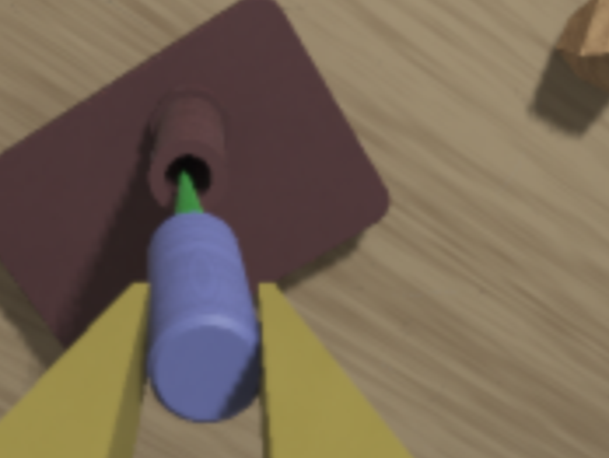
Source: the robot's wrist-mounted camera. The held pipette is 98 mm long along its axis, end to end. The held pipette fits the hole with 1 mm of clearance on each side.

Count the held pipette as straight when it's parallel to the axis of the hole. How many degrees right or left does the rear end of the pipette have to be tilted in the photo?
2.4° left.
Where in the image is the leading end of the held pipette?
(184, 177)
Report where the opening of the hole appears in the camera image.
(188, 177)
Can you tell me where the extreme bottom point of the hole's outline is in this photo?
(188, 201)
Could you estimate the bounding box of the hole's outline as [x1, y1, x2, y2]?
[164, 154, 212, 200]
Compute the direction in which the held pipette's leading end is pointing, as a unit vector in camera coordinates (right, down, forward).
[-0.04, -0.34, 0.94]
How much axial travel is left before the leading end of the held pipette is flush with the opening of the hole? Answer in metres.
Unclear from nearly end-on: about 0.0000 to 0.0150 m. A side view would settle it.
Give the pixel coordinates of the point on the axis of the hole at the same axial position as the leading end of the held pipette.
(188, 178)
